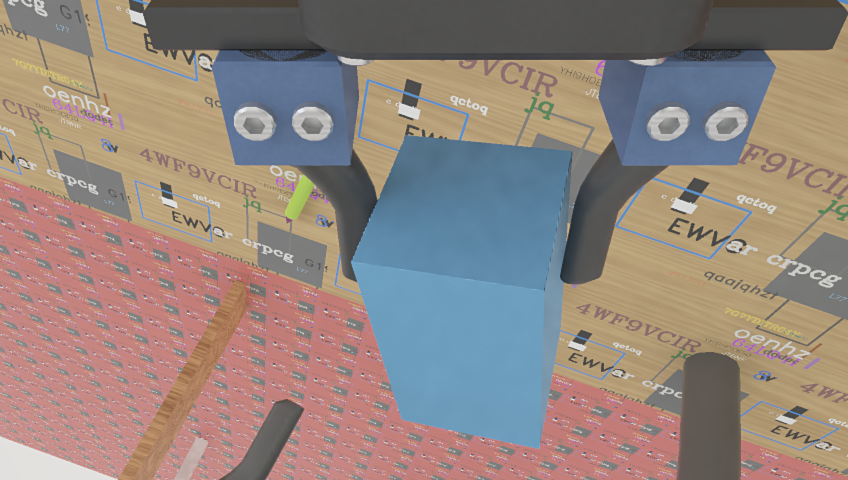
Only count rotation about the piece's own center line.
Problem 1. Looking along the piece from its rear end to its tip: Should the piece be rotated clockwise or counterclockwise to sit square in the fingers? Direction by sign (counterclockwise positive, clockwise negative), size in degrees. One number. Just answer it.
15.6
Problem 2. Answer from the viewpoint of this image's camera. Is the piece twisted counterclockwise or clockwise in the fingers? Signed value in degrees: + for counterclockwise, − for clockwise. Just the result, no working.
-15.6
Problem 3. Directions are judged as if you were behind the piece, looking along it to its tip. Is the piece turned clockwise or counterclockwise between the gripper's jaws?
clockwise
